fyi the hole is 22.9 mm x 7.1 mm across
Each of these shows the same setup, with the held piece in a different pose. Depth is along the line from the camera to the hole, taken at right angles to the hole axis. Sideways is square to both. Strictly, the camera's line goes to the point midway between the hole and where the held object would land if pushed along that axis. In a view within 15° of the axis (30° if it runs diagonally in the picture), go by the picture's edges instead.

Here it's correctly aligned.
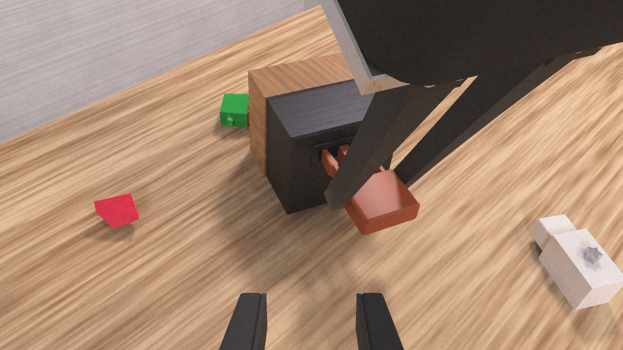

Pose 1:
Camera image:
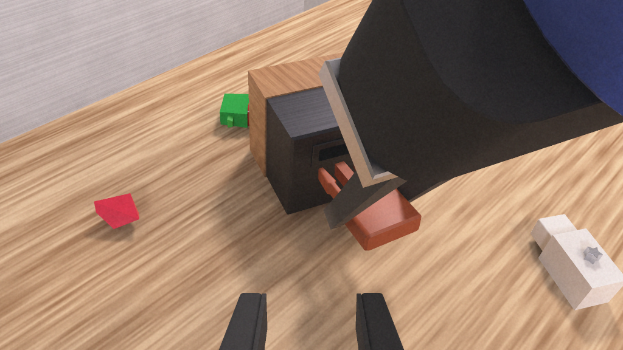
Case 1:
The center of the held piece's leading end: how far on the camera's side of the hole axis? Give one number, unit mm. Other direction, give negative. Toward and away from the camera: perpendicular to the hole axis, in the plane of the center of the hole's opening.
-1.5

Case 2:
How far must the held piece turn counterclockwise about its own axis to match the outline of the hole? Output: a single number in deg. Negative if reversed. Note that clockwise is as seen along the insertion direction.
-2

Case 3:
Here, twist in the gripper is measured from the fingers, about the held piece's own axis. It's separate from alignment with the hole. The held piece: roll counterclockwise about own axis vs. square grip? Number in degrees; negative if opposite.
0

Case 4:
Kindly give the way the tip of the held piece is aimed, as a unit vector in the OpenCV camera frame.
[-0.46, -0.60, 0.66]
